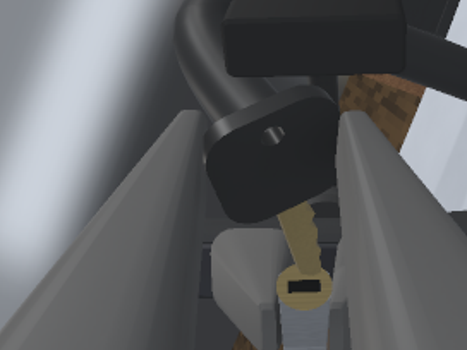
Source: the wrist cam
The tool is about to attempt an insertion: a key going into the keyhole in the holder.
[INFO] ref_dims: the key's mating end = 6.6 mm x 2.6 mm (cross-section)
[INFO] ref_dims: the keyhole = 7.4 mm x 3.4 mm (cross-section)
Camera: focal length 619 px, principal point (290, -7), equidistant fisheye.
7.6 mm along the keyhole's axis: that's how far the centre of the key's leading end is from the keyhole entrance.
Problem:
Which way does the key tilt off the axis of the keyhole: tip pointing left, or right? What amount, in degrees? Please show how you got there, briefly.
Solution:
Tip at (314, 269)
50 mm back along its center line: (262, 110)
If it were straight, that would be at (316, 106)
The difference has a component of 54.5 px left
At about 6.34 px/mm, that's 54.5 / 6.34 = 8.6 mm
Its tail end leans asin(8.6 / 50) = 10° that way, so its tip points right
Answer: right, 10°

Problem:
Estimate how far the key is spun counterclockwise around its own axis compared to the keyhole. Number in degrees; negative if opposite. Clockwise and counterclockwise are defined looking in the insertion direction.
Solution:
23

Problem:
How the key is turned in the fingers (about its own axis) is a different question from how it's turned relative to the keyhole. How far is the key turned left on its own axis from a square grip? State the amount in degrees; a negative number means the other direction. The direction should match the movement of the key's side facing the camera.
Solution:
-23
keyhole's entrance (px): (304, 286)
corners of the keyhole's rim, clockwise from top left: (287, 280), (320, 279), (321, 292), (287, 293)
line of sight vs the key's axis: 32°
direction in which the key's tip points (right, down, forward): [0.19, 0.82, 0.54]
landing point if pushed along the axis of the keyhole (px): (314, 286)
